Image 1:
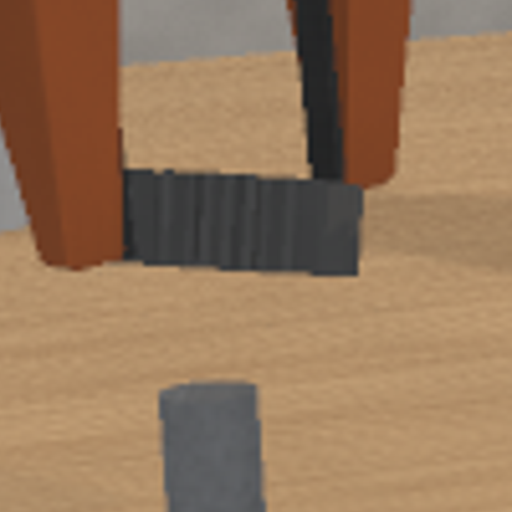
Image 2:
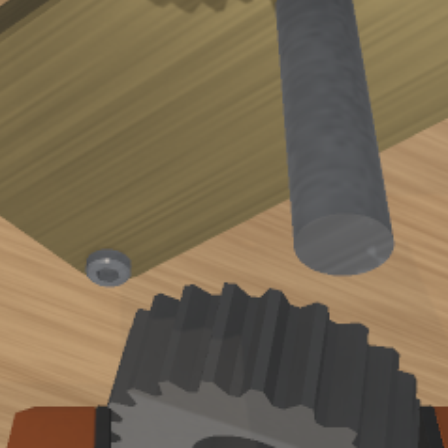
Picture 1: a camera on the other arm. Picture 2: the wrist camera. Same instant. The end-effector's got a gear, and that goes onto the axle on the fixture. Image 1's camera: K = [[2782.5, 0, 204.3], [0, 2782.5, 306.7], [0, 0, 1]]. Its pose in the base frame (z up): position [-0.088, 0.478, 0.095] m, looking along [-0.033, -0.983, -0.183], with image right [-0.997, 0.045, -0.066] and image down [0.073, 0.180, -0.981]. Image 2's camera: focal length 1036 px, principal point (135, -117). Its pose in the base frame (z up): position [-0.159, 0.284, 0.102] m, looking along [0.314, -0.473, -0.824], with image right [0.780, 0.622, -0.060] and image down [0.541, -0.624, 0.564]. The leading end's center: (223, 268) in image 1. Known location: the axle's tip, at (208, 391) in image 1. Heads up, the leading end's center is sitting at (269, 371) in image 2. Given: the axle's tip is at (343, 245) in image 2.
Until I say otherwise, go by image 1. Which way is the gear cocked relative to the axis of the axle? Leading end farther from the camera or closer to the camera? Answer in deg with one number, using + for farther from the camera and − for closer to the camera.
-10
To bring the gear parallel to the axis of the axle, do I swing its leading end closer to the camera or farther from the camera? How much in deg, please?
farther, 10 degrees
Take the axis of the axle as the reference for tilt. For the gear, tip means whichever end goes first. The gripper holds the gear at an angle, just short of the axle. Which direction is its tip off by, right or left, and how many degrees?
Left, 7 degrees
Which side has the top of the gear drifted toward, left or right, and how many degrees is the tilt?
Right, 7°
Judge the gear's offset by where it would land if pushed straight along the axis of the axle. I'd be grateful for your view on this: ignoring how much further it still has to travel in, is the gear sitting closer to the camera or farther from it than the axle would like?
farther
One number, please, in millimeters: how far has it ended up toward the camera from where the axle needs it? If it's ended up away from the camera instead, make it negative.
-8.0 mm
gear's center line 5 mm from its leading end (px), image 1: (226, 215)
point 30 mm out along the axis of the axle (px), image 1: (186, 63)
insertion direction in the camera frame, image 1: [0.07, 0.98, 0.18]
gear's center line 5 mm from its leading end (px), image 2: (259, 428)
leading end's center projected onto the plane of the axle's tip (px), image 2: (265, 272)
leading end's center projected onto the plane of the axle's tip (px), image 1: (229, 371)
